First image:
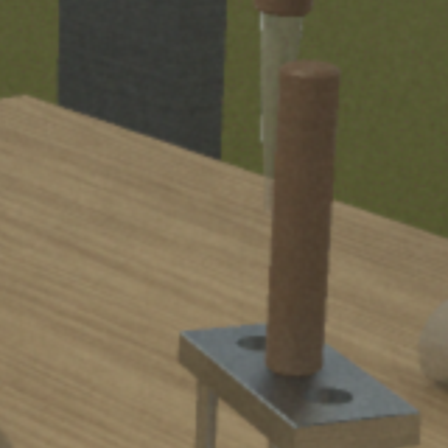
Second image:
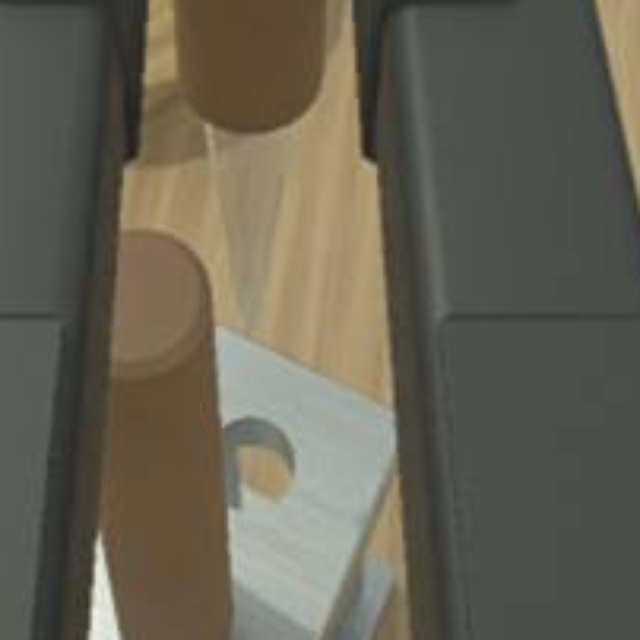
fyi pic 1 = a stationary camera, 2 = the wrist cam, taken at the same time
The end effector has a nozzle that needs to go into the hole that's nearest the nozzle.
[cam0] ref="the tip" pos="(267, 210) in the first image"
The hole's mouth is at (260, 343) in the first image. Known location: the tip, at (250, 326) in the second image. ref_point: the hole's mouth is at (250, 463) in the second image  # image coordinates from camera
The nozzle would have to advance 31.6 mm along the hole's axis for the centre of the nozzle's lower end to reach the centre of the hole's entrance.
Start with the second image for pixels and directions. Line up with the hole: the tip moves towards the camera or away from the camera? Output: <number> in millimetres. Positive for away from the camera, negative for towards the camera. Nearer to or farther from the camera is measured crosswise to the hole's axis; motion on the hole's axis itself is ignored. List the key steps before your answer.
The second image: tip at (250, 326), hole at (250, 463)
The first image: tip at (267, 210), hole at (260, 343)
Let g be the gap along the axis, d the offset away from the second image's camera, and s the offset to the right in the second image
s ≈ 0.7 mm
In the second image it looks 12.9 mm out along the axis: 0.4 g + 0.92 d = 12.9
In the first image it looks 30.2 mm out along the axis: 0.95 g + 0.19 d + 0.26 s = 30.2
Solving: g = 31.5 mm, d = 0.3 mm
Answer: -0.3
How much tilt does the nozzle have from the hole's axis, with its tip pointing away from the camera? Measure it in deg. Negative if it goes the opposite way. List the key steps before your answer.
If it were straight, the nozzle would be seen about 27° from end-on
It's seen about 27° from end-on
Its top leans 27 - 27 = 0°
Answer: 0
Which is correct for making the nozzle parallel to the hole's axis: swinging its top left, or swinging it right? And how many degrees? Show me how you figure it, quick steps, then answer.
Tip at (250, 326)
50 mm back along its center line: (250, 44)
If it were straight, that would be at (238, 36)
The difference has a component of 11.5 px right
At about 11.42 px/mm, that's 11.5 / 11.42 = 1.0 mm
Its top leans asin(1.0 / 50) = 1° that way, so its tip points left
Answer: left, 1 deg
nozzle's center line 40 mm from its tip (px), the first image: (280, 35)
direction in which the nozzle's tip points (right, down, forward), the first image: [-0.06, 0.93, 0.35]
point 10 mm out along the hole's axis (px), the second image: (248, 424)
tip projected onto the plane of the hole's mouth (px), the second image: (255, 459)
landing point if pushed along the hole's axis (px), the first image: (261, 342)
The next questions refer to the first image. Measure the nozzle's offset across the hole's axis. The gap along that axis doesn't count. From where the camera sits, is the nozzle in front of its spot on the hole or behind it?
behind
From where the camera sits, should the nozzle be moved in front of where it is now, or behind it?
in front
